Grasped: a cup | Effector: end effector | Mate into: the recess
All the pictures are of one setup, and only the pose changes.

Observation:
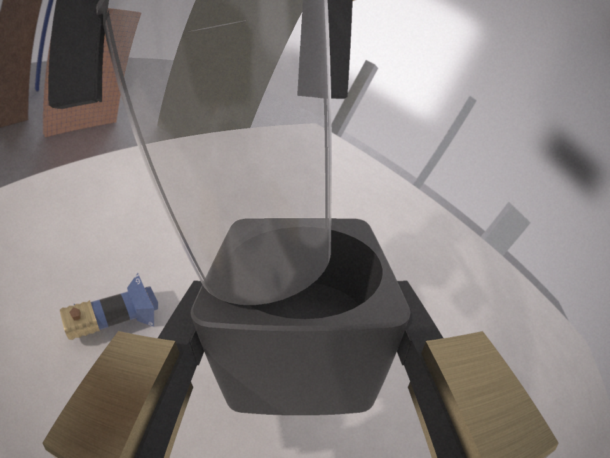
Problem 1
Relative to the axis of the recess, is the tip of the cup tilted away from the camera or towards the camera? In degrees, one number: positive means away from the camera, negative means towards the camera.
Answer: 4
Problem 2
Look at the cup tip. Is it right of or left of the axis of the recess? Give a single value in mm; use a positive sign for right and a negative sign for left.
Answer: -14
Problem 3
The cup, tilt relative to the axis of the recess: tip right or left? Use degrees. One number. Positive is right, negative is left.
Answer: 7
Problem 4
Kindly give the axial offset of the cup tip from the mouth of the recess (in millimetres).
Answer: 7 mm

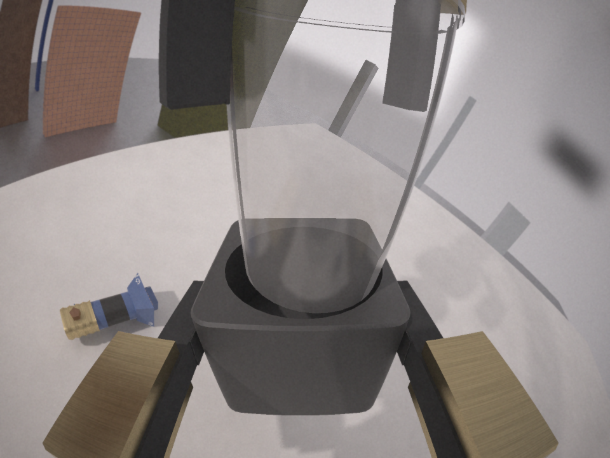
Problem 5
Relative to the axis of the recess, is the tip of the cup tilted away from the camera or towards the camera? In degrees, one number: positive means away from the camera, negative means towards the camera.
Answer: 5
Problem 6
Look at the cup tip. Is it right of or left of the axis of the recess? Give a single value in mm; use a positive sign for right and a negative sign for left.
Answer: 3
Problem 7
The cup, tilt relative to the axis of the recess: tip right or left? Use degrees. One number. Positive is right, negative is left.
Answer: -5
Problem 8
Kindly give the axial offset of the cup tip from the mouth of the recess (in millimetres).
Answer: 3 mm

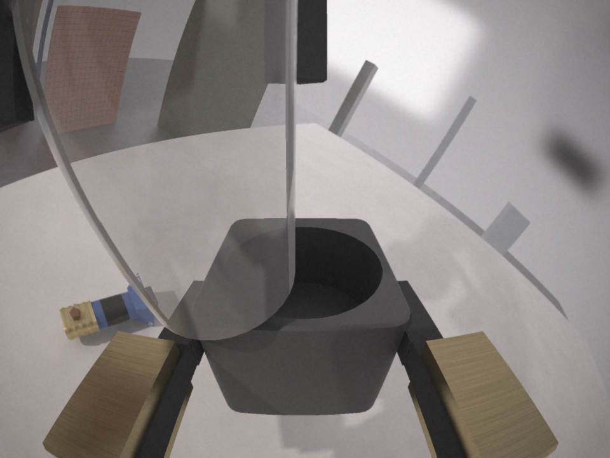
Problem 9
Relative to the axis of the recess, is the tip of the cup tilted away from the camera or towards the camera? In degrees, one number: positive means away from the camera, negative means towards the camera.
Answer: 9
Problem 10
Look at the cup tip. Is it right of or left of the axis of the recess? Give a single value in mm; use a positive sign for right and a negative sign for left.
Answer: -29
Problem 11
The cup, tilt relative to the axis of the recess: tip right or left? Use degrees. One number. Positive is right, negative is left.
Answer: 5
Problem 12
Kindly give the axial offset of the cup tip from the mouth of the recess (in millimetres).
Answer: 8 mm

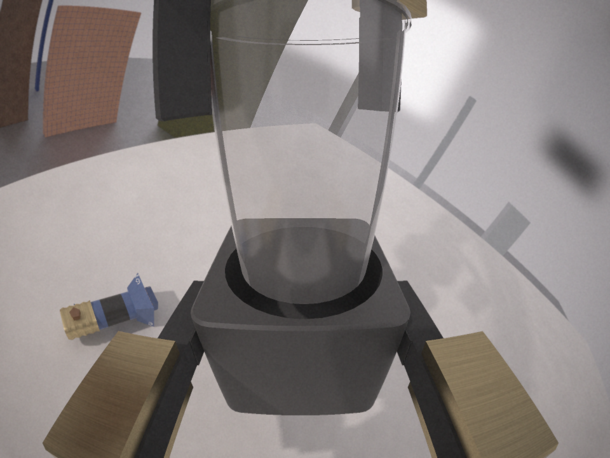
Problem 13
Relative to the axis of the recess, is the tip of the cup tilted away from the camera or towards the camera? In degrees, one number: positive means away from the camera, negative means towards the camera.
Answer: 0
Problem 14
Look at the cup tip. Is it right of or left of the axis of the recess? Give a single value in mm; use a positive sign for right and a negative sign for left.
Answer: 0
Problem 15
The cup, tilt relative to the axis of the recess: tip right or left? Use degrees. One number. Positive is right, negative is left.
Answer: 0
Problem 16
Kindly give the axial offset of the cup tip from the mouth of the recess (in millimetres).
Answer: 0 mm

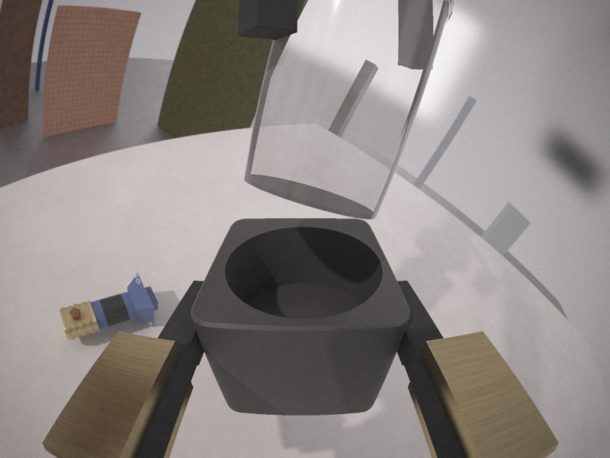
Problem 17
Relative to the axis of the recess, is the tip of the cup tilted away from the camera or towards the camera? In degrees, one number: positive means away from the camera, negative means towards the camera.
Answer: -12
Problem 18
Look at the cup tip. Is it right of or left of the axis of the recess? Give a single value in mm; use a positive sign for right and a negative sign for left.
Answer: 2
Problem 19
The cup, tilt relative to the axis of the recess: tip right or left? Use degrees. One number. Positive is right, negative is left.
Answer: -16
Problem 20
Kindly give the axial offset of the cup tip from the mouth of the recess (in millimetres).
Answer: 25 mm

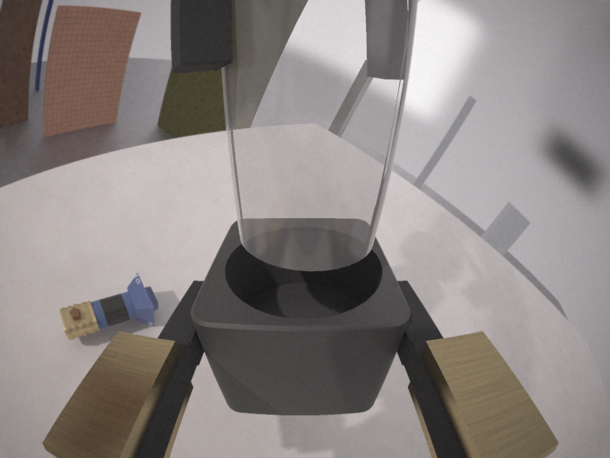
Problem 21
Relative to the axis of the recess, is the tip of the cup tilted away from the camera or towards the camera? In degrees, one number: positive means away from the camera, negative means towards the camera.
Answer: 0
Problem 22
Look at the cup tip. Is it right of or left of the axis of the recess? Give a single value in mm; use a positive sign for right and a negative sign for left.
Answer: 1
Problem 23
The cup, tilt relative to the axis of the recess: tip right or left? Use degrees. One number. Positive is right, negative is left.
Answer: -2
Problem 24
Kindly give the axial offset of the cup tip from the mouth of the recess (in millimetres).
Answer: 13 mm

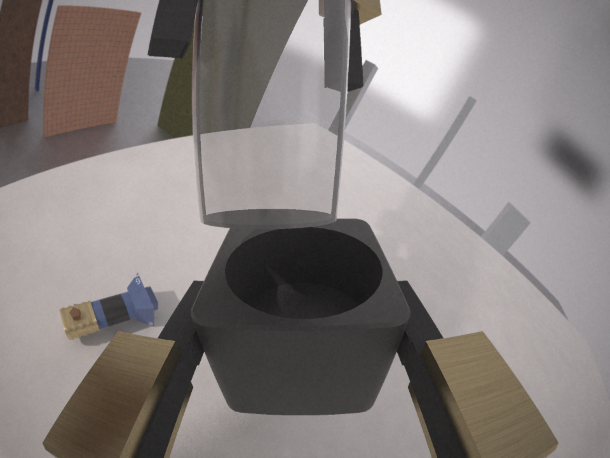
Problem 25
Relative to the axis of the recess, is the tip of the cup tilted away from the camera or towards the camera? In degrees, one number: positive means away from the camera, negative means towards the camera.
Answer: -17
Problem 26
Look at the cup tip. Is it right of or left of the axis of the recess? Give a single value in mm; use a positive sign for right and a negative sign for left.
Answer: -12
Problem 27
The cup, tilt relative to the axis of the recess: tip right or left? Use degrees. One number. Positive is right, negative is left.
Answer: -1
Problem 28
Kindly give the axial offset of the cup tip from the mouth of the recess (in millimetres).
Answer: 18 mm

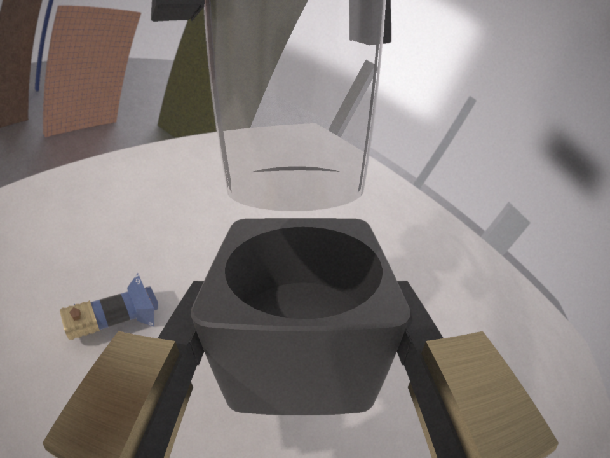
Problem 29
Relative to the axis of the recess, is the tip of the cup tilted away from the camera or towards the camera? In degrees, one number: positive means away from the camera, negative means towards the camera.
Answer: 0
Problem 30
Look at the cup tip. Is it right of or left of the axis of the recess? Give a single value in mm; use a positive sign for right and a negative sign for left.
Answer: -3
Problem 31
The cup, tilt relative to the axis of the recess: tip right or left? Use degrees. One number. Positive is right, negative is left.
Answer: 0
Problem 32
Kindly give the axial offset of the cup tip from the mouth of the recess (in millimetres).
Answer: 29 mm
